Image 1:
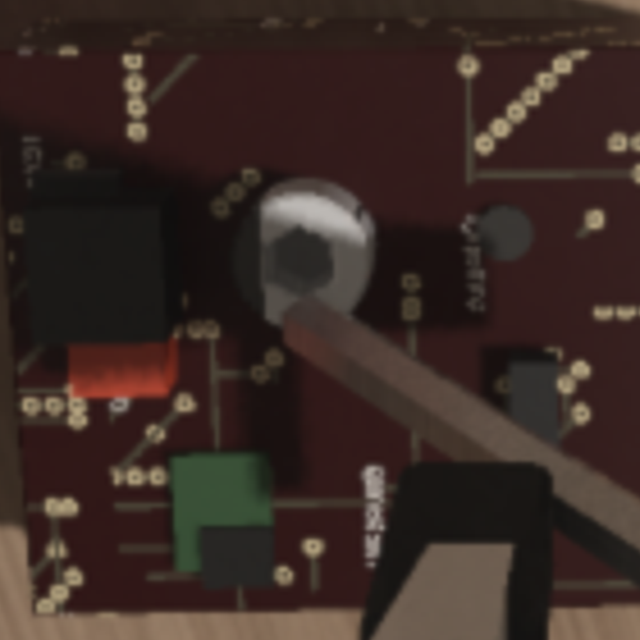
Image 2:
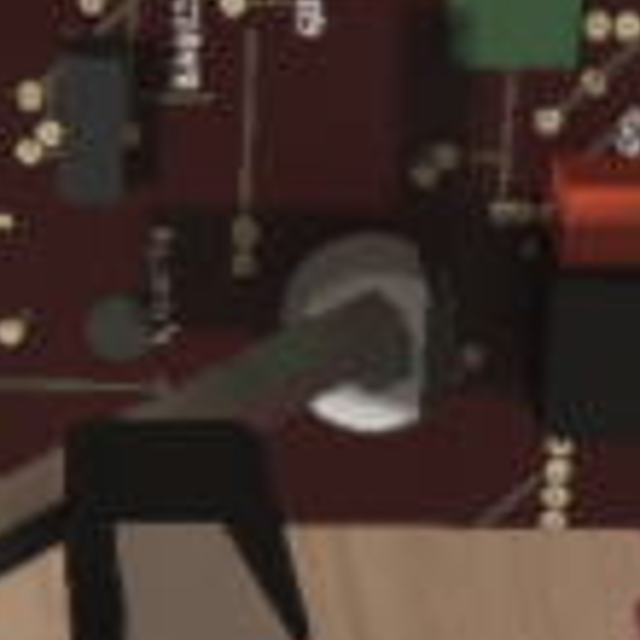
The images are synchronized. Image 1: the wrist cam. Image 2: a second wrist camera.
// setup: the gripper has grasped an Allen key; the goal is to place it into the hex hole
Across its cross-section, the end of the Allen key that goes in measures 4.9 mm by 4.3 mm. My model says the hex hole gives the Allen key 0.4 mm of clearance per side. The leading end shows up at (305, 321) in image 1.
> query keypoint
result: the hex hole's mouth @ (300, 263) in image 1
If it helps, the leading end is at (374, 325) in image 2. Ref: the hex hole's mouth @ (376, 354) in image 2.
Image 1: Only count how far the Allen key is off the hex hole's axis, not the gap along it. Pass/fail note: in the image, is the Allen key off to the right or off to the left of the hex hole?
Off to the right
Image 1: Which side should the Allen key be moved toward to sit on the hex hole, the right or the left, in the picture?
left
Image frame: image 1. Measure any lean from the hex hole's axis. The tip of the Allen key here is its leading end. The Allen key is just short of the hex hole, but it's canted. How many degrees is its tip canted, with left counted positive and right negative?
+31.3°
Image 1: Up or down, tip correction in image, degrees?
Down 5.7°
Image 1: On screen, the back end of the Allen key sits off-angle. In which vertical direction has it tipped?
Down
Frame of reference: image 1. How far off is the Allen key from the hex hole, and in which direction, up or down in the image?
3.8 mm down
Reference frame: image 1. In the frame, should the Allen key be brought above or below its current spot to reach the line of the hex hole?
Above
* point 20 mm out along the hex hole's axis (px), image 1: (272, 324)
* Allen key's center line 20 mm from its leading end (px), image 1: (431, 404)
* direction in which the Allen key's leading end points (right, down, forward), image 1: [-0.55, -0.32, 0.77]
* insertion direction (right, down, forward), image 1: [-0.04, -0.27, 0.96]
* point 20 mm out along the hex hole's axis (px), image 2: (407, 497)
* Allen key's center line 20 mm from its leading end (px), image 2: (217, 410)
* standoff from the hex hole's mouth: 4.0 mm
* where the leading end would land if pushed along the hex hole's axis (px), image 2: (368, 299)
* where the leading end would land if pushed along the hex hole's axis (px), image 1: (310, 309)
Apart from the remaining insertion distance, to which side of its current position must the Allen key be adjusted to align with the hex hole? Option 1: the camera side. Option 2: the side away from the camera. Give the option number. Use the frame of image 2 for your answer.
2
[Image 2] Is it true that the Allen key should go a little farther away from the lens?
Yes
